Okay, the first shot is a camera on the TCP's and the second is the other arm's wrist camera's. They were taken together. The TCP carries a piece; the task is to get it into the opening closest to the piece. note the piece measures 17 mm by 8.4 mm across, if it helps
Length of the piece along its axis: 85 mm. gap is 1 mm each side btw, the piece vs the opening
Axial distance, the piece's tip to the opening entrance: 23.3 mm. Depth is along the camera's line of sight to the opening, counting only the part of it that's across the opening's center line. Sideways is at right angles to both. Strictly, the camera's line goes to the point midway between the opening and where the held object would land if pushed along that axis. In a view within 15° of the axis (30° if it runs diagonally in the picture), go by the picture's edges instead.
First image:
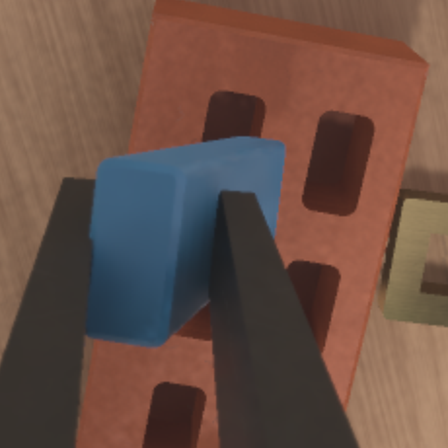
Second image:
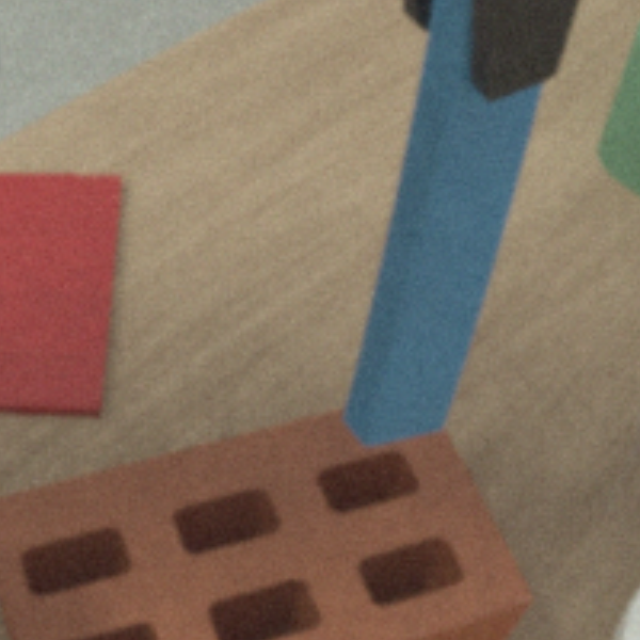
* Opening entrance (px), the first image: [229, 144]
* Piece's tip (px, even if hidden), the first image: [255, 190]
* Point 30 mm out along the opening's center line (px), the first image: [235, 187]
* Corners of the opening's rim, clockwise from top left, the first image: [211, 87], [268, 98], [247, 199], [192, 189]
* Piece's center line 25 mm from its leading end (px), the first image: [231, 202]
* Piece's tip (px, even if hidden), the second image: [392, 426]
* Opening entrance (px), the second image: [368, 481]
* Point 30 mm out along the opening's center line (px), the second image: [399, 382]
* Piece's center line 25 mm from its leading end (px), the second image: [428, 301]
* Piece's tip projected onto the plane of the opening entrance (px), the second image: [368, 499]
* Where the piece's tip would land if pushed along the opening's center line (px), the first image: [248, 156]
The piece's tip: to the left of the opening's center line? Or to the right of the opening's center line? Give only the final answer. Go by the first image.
Right
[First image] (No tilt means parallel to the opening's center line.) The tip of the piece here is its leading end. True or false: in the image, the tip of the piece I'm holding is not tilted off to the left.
True
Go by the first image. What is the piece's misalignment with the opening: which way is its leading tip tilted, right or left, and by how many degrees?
Right, 11 degrees
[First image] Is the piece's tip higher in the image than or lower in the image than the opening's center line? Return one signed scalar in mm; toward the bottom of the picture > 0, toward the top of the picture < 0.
2.2
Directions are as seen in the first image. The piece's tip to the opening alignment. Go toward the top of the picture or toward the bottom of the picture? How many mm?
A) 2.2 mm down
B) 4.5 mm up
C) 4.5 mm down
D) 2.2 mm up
D
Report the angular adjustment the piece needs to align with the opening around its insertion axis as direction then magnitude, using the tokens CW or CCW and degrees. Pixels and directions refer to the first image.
CW 5
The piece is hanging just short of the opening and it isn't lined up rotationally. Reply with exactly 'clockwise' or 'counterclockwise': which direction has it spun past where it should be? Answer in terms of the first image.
counterclockwise
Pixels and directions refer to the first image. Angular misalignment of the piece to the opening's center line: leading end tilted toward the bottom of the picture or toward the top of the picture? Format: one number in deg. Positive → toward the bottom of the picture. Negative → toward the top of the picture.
11
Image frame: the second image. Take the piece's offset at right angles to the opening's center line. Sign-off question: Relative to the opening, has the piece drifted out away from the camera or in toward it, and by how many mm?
In toward the camera, 3.9 mm
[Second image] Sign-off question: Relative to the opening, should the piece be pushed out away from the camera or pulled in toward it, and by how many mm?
Out away from the camera, 3.9 mm
